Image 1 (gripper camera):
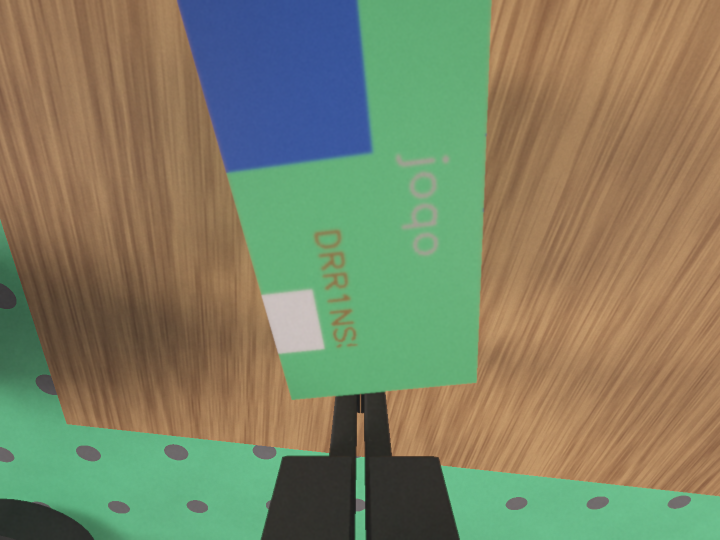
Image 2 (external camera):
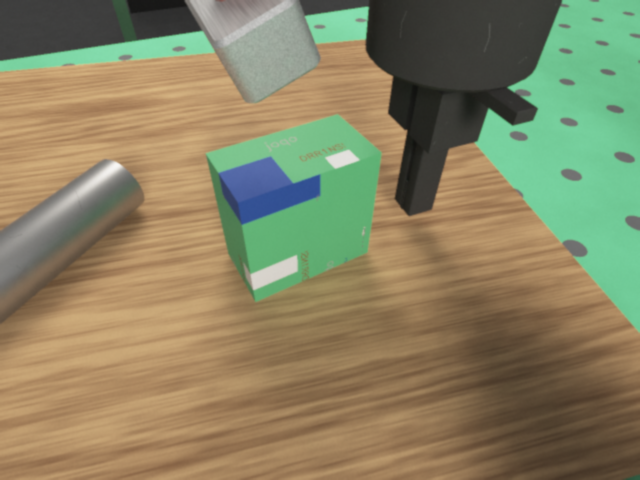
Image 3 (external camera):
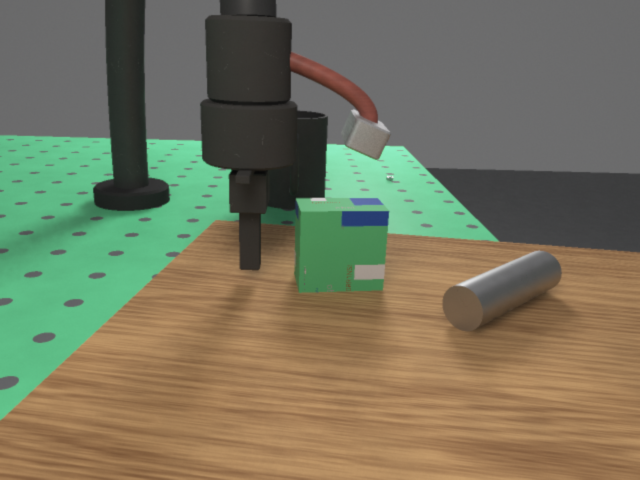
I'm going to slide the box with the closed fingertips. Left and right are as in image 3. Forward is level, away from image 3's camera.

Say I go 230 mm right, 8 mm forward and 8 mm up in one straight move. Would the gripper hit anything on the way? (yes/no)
yes
